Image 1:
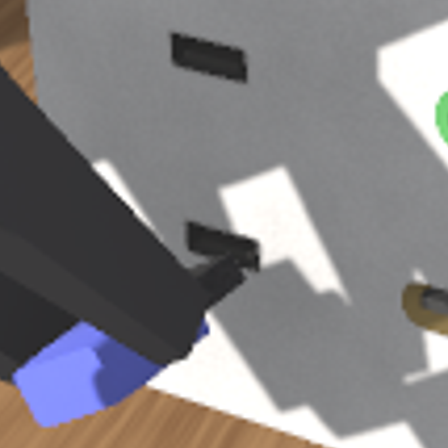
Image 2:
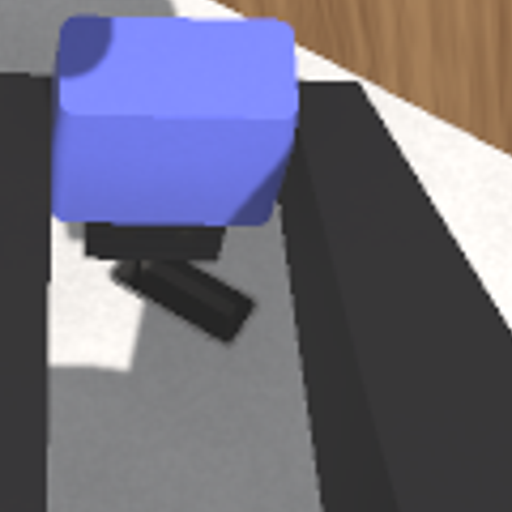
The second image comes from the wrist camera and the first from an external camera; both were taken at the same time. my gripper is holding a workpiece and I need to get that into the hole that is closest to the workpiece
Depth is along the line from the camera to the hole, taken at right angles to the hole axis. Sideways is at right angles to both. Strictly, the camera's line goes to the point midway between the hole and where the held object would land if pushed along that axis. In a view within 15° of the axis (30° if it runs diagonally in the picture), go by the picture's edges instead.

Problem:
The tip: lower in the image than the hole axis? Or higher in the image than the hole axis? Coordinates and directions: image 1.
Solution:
lower
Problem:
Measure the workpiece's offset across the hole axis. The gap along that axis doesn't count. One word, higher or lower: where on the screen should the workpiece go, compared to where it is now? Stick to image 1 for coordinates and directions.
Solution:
higher
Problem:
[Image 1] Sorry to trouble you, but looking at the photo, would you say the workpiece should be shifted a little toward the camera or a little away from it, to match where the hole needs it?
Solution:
away
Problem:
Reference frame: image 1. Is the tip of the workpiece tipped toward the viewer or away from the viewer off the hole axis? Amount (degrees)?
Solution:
toward, 1°
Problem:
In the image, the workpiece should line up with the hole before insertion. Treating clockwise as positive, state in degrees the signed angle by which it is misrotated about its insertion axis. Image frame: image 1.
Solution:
-32°
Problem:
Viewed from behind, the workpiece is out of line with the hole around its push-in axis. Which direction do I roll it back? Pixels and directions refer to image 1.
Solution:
Clockwise
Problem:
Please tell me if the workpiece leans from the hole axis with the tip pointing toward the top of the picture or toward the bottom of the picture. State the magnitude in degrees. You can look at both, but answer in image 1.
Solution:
down, 2°
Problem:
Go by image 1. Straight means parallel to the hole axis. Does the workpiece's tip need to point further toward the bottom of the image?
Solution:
No
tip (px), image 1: (212, 275)
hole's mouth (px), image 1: (222, 246)
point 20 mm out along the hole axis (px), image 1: (136, 316)
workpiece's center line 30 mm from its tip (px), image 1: (68, 386)
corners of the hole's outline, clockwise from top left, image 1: (185, 220), (257, 241), (259, 272), (187, 250)
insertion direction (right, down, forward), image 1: [0.47, -0.33, 0.82]
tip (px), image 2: (150, 238)
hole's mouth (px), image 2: (183, 289)
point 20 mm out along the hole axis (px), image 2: (197, 190)
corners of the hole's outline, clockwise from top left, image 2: (140, 234), (257, 302), (229, 346), (111, 276)
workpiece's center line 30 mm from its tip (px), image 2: (177, 70)
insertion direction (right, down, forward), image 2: [0.02, 0.51, 0.86]
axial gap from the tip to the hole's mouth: 7.4 mm
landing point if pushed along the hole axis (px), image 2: (147, 272)
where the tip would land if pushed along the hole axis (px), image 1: (243, 250)
